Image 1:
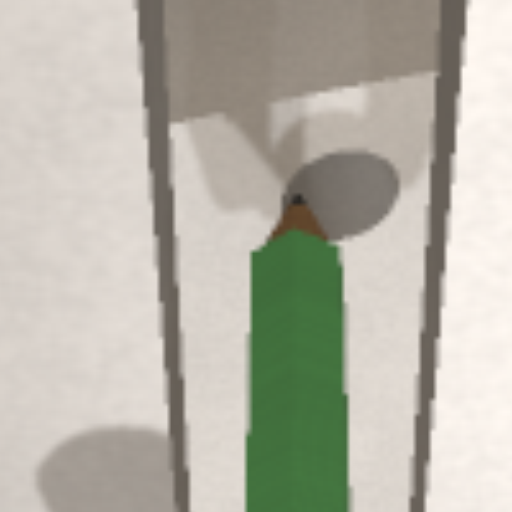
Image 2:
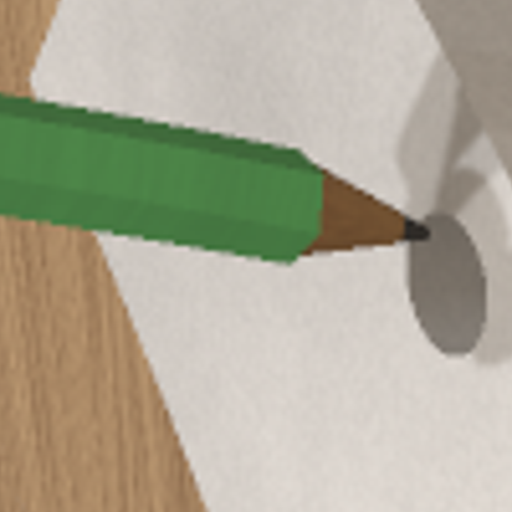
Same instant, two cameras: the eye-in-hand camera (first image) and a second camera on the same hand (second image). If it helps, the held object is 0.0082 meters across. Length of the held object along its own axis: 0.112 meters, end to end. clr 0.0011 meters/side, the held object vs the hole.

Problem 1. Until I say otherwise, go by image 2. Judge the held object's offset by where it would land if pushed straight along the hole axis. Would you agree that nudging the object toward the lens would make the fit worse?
No
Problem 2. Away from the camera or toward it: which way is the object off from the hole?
away
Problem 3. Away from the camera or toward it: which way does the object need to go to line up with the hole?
toward
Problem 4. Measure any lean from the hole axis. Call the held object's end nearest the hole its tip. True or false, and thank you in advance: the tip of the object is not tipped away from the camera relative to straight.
False
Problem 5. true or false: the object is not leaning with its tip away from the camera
false
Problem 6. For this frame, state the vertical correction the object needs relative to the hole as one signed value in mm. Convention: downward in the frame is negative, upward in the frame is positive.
-3.8 mm
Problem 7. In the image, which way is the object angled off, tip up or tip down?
Tip down
